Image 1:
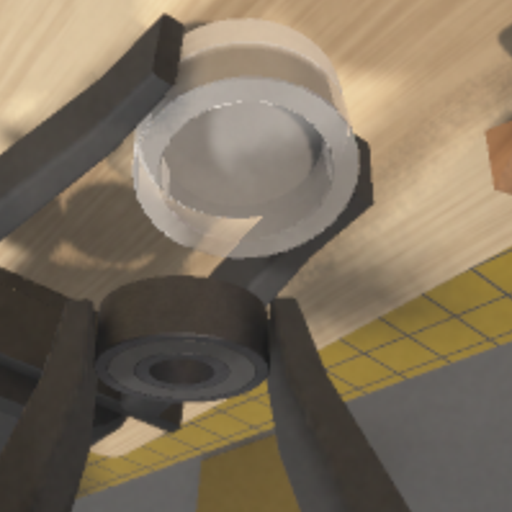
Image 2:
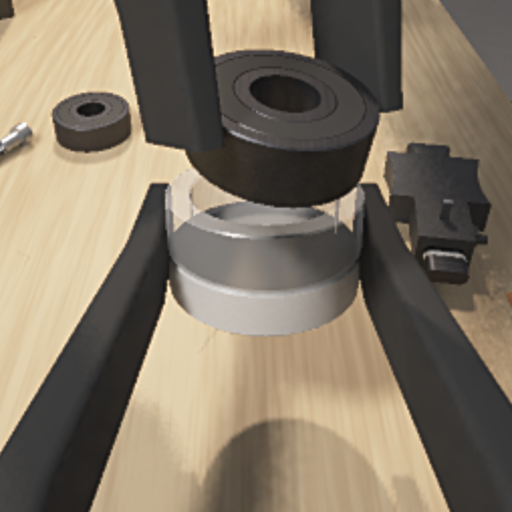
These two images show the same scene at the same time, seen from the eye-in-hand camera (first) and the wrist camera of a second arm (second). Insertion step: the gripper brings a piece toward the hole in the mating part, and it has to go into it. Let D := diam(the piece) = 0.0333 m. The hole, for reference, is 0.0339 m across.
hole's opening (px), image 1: (245, 176)
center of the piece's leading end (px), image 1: (183, 316)
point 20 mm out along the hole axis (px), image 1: (252, 244)
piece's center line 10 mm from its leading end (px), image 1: (181, 364)
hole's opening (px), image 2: (264, 189)
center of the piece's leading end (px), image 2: (274, 148)
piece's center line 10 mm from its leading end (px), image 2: (283, 101)
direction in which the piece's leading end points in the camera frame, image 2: [-0.14, 0.82, 0.56]
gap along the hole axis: 18.9 mm
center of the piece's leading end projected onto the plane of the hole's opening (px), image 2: (273, 240)
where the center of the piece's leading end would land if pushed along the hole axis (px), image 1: (182, 251)
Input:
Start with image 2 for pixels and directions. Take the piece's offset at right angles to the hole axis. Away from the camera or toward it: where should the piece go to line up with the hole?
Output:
Away from it
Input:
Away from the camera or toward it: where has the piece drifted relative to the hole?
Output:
Toward it
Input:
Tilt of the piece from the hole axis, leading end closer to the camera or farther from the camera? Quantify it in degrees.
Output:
farther, 14°
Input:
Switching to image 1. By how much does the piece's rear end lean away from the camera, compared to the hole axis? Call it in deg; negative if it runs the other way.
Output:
16
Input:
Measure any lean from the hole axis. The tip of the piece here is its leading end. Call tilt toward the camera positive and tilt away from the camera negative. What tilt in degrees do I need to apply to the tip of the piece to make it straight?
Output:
-16°
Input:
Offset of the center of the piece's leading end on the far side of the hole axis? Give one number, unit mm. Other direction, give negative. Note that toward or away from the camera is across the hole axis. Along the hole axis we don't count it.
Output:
19.3
